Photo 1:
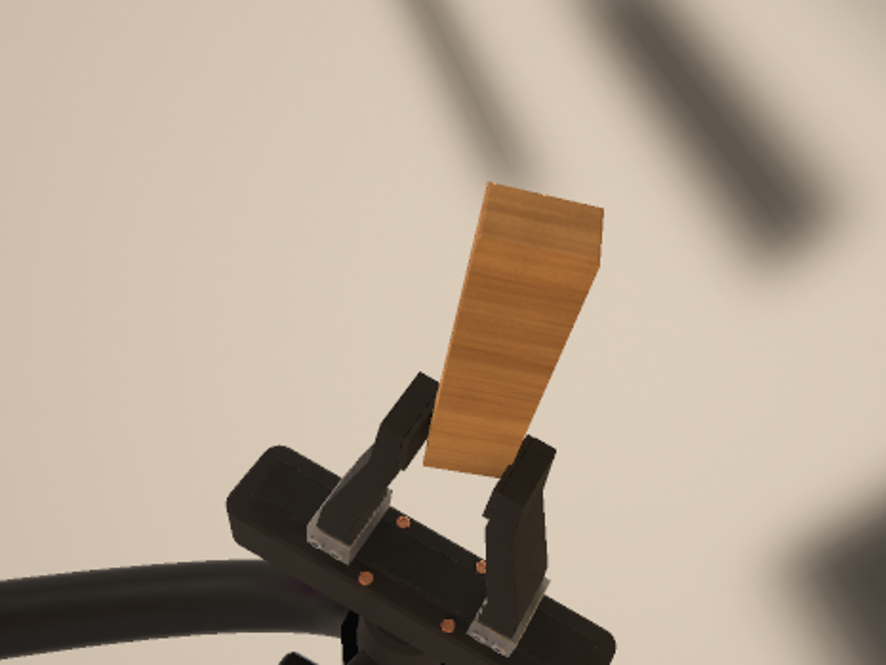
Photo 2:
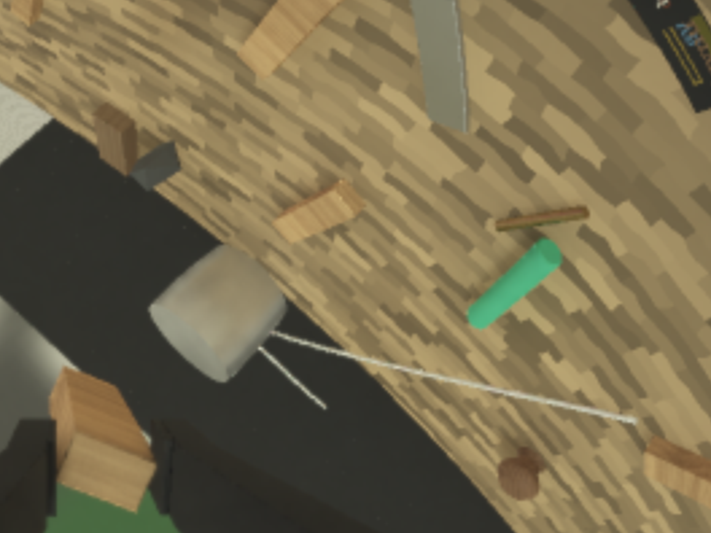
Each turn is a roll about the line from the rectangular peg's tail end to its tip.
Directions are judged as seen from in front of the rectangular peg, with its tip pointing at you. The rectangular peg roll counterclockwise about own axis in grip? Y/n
yes
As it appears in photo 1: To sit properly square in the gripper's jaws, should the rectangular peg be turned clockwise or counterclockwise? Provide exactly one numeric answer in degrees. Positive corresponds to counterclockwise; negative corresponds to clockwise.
-22.3
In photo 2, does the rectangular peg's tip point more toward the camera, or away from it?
away
